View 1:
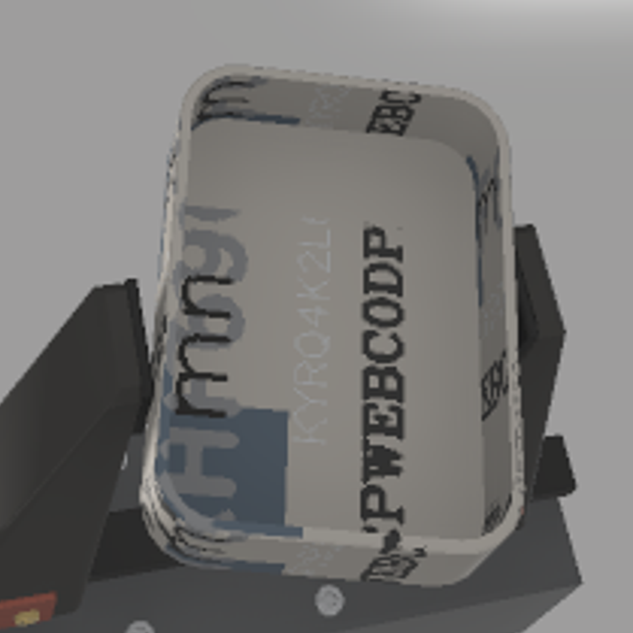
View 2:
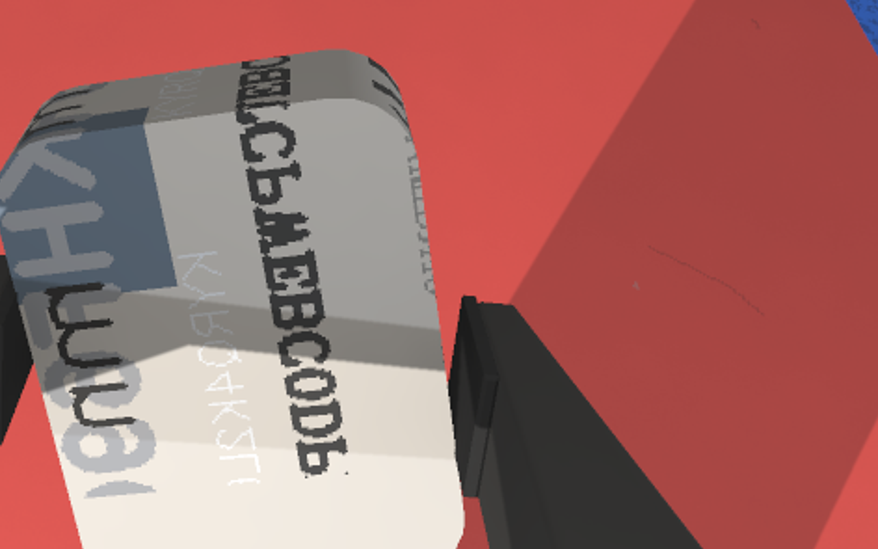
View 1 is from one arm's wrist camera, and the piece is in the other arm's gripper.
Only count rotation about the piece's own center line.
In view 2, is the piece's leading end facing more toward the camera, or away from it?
Away
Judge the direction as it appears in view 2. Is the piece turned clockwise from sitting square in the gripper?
No
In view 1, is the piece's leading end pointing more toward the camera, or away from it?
Toward
